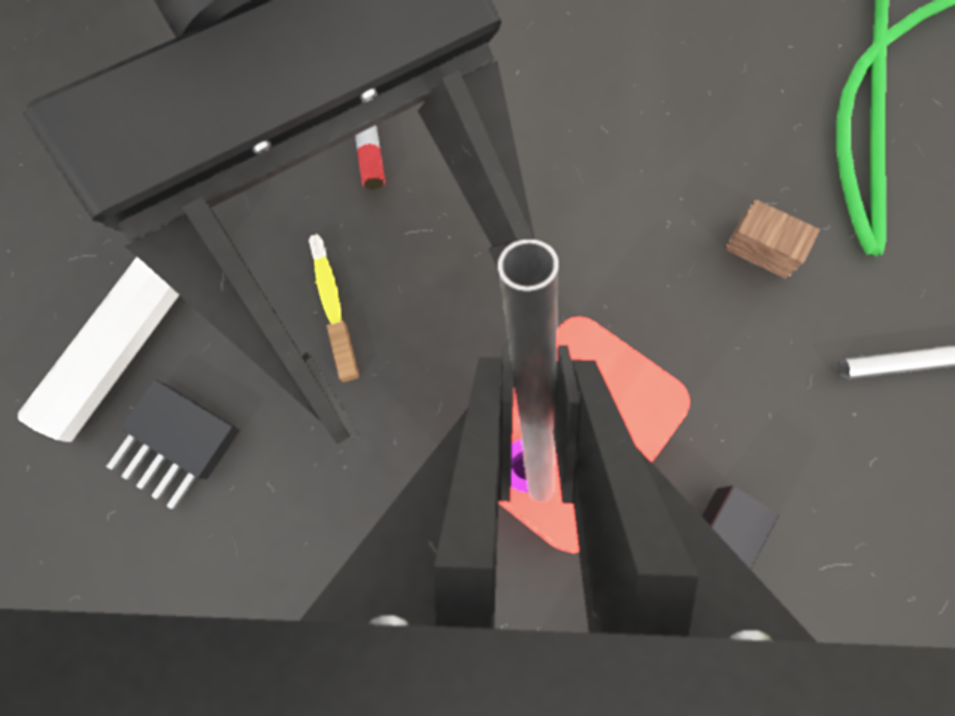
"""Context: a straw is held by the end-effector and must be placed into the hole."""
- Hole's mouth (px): [526, 465]
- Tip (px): [541, 489]
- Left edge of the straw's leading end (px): [527, 489]
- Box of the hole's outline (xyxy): [511, 450, 541, 480]
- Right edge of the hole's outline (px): [541, 465]
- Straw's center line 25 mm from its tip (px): [539, 469]
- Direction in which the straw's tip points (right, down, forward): [0.10, 0.43, 0.90]
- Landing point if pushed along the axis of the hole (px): [539, 491]
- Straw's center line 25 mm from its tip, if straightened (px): [545, 484]
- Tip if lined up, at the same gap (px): [527, 461]
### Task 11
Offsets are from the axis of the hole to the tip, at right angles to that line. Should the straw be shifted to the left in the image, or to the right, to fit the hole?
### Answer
It should be shifted to the left.
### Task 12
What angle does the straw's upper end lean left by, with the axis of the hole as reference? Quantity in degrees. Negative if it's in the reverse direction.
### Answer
4
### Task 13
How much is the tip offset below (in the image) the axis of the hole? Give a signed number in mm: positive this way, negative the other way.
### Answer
9.3
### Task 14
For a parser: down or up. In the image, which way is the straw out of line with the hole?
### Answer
down
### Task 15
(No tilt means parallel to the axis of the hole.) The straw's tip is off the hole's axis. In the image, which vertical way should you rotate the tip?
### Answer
Up
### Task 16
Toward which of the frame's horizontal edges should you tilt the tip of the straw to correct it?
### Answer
Toward the top edge
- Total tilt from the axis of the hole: 11°
